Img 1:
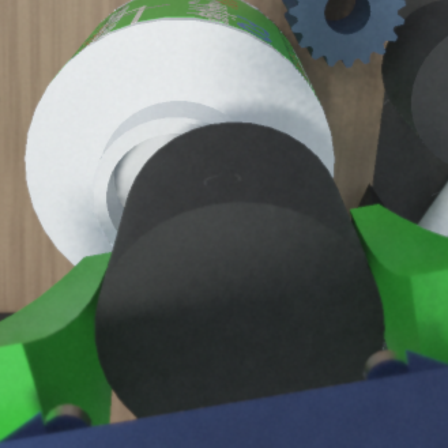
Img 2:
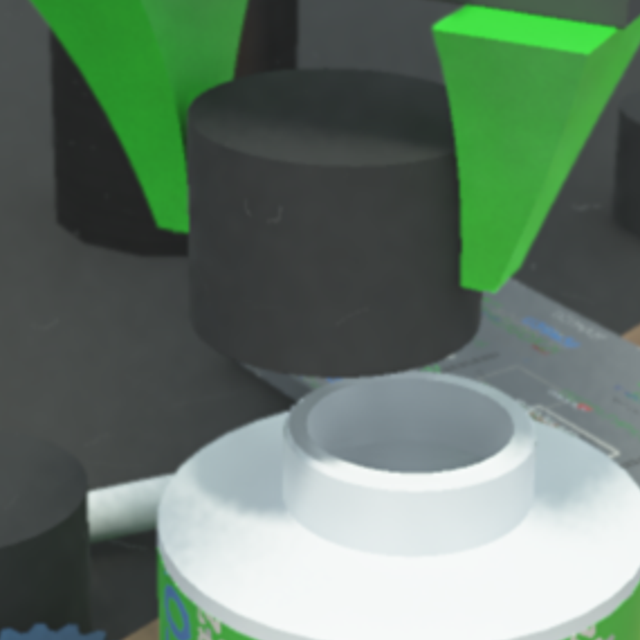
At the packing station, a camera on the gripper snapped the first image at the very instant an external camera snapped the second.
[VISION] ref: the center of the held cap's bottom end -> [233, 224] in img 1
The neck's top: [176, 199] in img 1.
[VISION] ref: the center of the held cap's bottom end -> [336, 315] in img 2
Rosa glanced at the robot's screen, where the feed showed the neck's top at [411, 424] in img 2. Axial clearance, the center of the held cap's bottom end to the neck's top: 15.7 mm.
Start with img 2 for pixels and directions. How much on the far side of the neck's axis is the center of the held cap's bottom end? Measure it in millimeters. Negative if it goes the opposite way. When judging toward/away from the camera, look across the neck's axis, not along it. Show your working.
Img 2: leading end at [336, 315], neck at [411, 424]
Img 1: leading end at [233, 224], neck at [176, 199]
Let g be the gap along the axis, d the offset away from img 2's camera, and s the offset to the right in img 2
s ≈ -11.7 mm
In img 2 it looks 15.9 mm out along the axis: 0.89 g + 0.46 d + 0.01 s = 15.9
In img 1 it looks 11.7 mm across the axis (right is positive): 0.66 d - 0.76 s = 11.7
Solving: g = 15.8 mm, d = 4.3 mm
So: +4.3

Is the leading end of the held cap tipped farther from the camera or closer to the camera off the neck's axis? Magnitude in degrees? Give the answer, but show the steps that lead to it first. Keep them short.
If it were straight, the held cap would be seen about 66° from end-on
It's seen about 66° from end-on
Its rear end leans 66 - 66 = 0°
So: 0°

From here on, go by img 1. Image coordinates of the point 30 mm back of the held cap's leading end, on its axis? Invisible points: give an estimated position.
[239, 326]

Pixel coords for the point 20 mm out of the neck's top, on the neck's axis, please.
[170, 249]

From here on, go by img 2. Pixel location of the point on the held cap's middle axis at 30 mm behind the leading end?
[340, 125]

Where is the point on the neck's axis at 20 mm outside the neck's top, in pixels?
[415, 303]

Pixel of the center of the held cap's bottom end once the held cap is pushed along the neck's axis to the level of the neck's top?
[334, 409]

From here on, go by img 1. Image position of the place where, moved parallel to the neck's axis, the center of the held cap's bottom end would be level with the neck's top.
[231, 187]
